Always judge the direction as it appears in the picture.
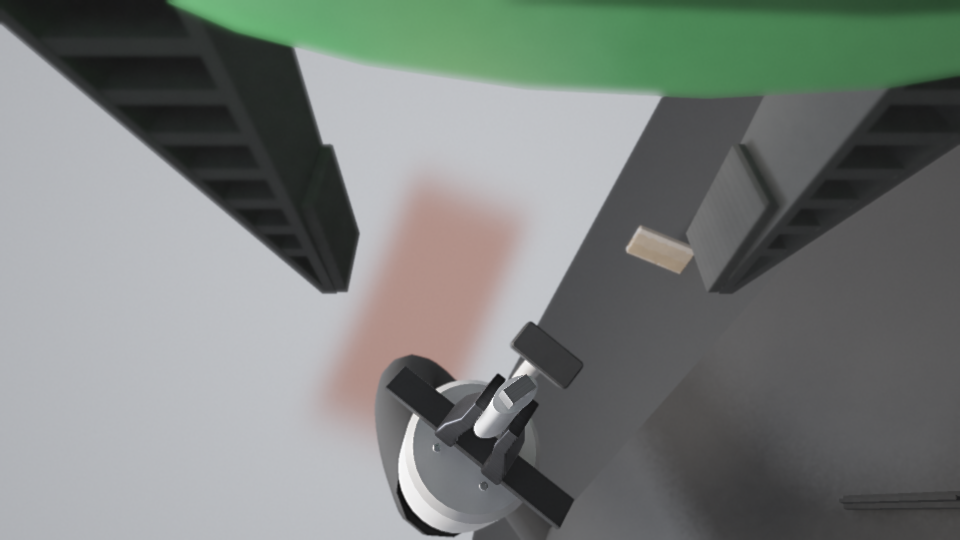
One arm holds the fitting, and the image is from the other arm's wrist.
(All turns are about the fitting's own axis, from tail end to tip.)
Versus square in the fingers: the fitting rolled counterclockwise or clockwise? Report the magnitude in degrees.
17° clockwise
